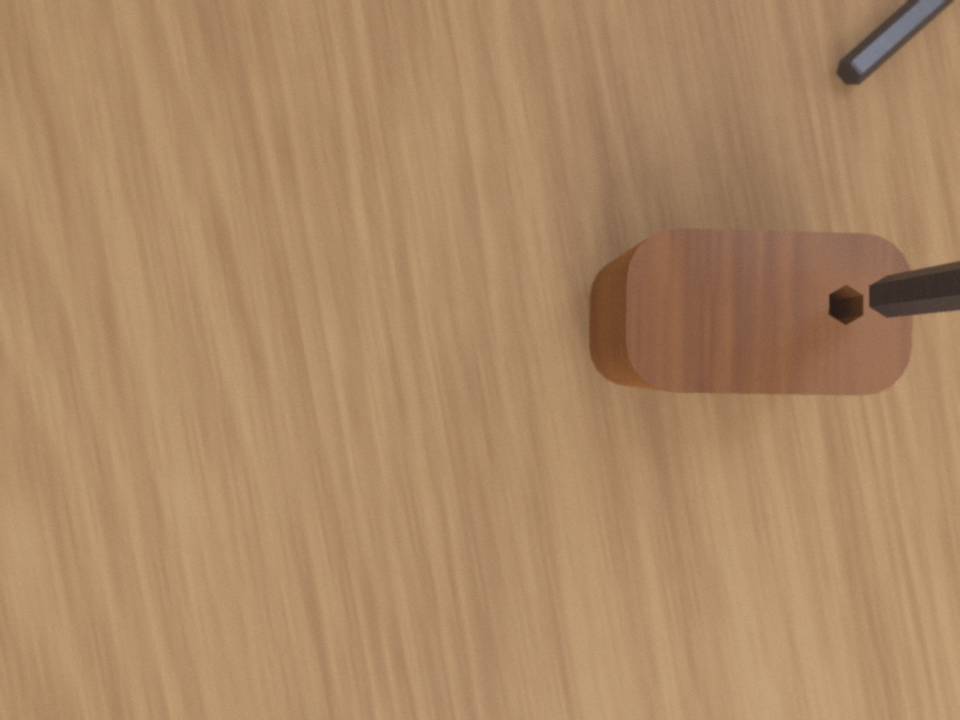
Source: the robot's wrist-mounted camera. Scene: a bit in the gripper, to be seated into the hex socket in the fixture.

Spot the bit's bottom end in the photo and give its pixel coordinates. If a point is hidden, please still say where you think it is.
[885, 296]
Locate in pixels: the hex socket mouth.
[846, 304]
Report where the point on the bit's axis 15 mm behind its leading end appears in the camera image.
[941, 288]
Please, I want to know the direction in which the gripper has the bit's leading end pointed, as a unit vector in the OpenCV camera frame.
[-0.04, 0.00, 1.00]
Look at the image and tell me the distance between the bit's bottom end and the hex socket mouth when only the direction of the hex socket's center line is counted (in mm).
9.8 mm
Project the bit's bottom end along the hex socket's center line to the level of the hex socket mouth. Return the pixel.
[855, 301]
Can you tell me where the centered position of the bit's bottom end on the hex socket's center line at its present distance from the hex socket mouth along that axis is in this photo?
[875, 300]
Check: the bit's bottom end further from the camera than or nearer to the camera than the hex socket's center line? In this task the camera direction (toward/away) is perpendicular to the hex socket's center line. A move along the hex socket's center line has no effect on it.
further
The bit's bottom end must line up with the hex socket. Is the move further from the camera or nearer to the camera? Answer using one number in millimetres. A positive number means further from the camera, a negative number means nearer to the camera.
-2.1
